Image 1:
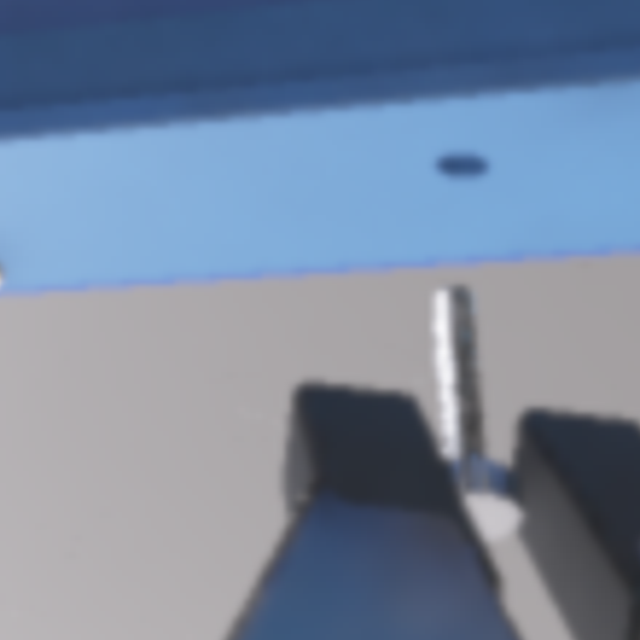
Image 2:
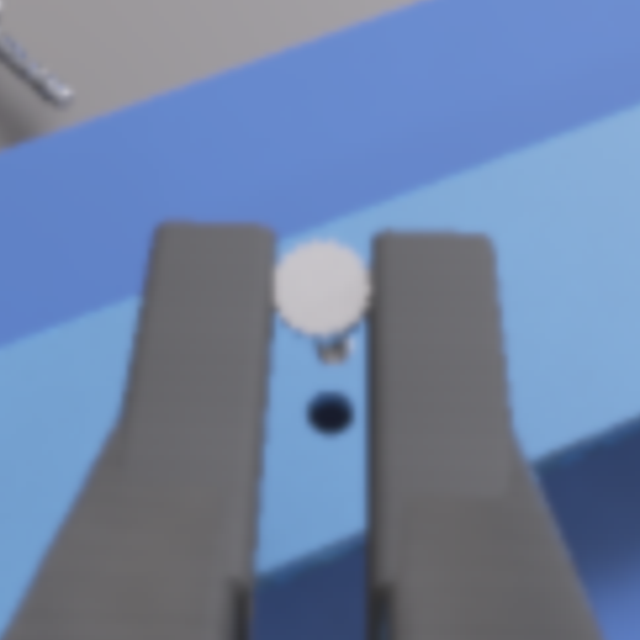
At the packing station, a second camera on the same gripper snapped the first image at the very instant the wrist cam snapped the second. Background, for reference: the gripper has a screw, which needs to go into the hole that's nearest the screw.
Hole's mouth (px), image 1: [462, 165]
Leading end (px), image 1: [454, 294]
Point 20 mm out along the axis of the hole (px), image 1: [453, 416]
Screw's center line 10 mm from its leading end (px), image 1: [463, 413]
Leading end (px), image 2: [334, 349]
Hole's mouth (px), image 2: [330, 413]
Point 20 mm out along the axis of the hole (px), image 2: [336, 313]
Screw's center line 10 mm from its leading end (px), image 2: [327, 317]
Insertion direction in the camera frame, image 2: [-0.03, 0.45, 0.89]
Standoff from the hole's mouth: 0.0100 m
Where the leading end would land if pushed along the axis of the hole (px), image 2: [331, 396]
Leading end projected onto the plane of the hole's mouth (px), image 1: [458, 174]
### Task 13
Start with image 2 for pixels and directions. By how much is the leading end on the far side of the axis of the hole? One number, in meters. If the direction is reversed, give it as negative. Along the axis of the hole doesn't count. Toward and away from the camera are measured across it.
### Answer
0.0015
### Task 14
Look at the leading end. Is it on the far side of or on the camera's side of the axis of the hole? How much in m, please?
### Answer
0.0015 m to the far side
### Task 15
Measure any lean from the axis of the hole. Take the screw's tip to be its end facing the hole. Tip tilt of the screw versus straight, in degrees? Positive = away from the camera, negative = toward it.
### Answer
+10°
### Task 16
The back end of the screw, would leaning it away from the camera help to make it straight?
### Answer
Yes
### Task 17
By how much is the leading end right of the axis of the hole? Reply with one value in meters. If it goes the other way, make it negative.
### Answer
0.0000
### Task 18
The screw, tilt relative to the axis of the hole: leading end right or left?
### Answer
Right
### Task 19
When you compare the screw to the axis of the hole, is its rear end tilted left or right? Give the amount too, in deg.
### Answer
4° left
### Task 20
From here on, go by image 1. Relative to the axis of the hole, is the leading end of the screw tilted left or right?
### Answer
Left
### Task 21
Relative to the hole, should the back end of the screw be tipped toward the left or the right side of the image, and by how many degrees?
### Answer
Toward the left side, 6 degrees
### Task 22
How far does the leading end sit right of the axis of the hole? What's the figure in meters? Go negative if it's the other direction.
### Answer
-0.0003
